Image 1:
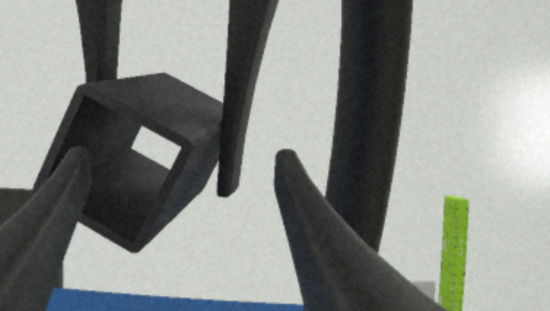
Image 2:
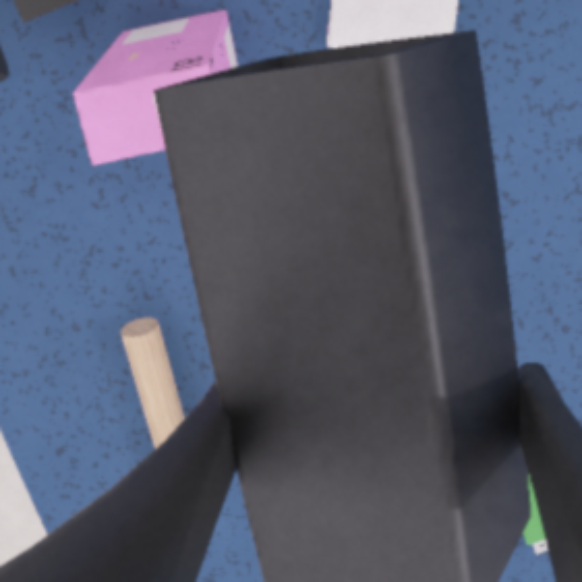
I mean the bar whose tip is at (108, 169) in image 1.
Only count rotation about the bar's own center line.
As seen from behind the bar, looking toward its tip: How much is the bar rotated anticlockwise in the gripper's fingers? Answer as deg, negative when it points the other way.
22
